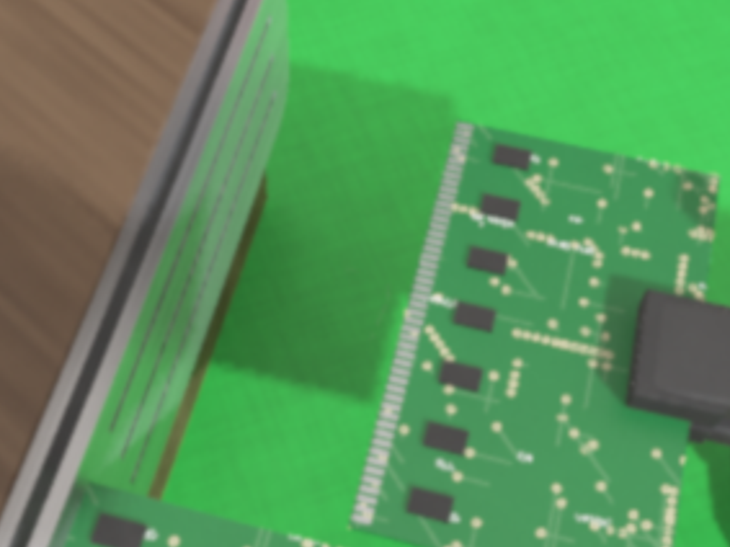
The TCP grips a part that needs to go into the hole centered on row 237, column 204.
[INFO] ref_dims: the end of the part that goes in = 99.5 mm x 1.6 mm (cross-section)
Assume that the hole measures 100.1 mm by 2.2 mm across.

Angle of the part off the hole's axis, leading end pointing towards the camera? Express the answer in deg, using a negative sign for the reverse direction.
0
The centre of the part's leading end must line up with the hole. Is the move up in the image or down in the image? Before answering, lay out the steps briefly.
Leading end at (407, 305), hole at (204, 237)
Gap along the axis ≈ 43.1 mm
Pushed straight in, it lands at (212, 258)
Its miss has a component of 19.3 px down in the image
Scale that way ≈ 4.75 px/mm
Offset = 19.3 / 4.75 = 4.1 mm
Answer: Up
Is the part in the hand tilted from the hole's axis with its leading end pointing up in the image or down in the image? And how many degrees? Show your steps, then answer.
Leading end at (407, 305)
30 mm back along its center line: (549, 338)
If it were straight, that would be at (549, 338)
The difference has a component of 0.0 px up in the image
At about 4.84 px/mm, that's 0.0 / 4.84 = 0.0 mm
Its rear end leans asin(0.0 / 30) = 0° that way
Answer: 0 degrees
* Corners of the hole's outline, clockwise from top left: (270, 58), (270, 65), (125, 450), (124, 446)
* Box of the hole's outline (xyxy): [124, 58, 270, 450]
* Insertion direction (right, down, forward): [-0.96, -0.23, 0.14]
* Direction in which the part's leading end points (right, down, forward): [-0.96, -0.23, 0.14]
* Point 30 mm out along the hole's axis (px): (345, 270)
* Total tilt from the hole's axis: 0 degrees
